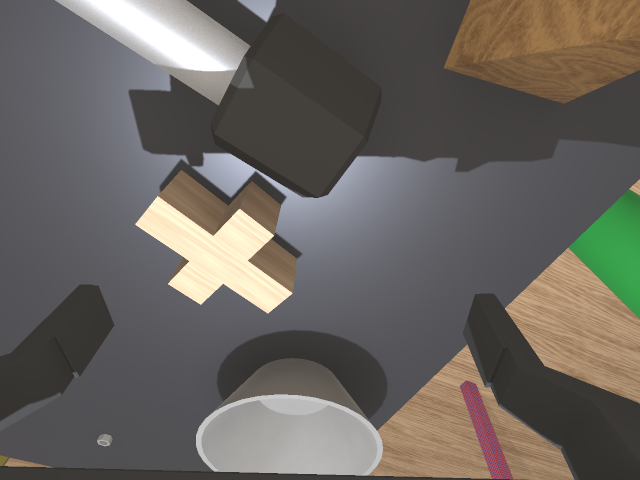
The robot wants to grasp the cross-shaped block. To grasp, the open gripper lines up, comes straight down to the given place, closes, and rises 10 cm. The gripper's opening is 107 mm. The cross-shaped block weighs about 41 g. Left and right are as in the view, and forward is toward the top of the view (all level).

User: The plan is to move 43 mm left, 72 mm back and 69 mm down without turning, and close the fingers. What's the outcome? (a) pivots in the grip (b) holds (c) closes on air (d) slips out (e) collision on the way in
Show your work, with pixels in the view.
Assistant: Open fingertips: (133, 316) and (323, 320)
Their height above the table: 21 mm
Way in: clear.
Between the pads: nothing. They close 5 mm to the side of it.
Answer: c
